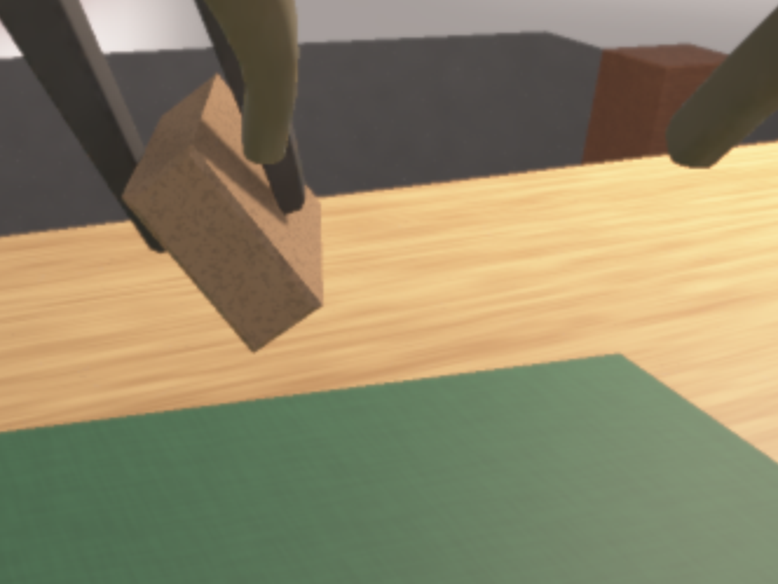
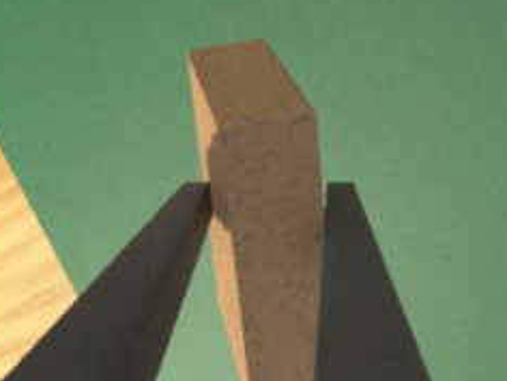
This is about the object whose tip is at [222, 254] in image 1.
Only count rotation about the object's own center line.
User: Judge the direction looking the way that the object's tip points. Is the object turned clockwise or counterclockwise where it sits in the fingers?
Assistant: Clockwise
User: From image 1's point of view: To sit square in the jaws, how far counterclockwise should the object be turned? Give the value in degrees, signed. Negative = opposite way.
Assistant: -18
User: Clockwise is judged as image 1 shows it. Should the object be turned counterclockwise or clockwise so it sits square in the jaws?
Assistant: Clockwise
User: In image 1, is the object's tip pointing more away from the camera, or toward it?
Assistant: Toward
